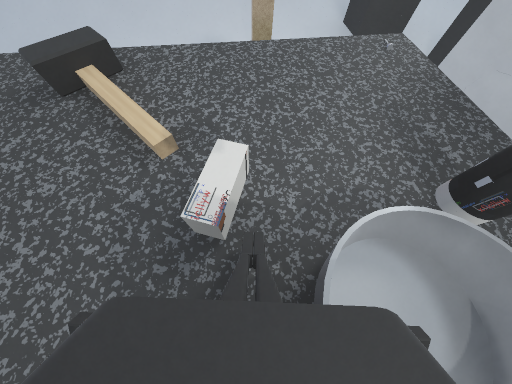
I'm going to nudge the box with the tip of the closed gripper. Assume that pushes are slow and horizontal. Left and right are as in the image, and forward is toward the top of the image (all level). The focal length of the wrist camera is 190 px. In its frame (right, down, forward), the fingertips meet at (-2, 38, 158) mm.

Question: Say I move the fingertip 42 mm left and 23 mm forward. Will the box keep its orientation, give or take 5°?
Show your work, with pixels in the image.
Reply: The push goes from (253, 237) to (206, 211).
In the image, it goes mostly left.
The center of mass is at (221, 189).
The push's line passes below the center of mass.
Pushing left, below the center of mass, turns it clockwise.
Answer: No.

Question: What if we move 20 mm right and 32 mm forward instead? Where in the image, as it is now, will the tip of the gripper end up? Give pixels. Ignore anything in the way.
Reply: (276, 202)

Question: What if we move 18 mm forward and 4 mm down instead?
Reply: (253, 218)
